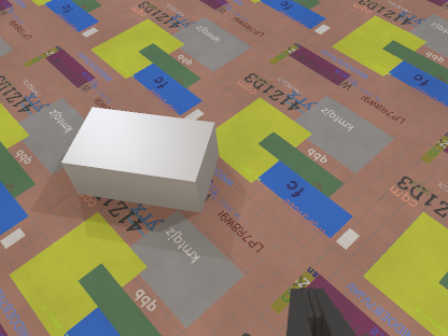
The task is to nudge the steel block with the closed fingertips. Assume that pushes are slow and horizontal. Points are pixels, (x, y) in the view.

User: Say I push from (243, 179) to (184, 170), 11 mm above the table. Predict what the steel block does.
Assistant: It slides along with almost no turn.

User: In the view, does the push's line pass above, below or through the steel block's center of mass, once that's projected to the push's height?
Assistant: Through it

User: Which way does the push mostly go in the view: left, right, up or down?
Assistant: left
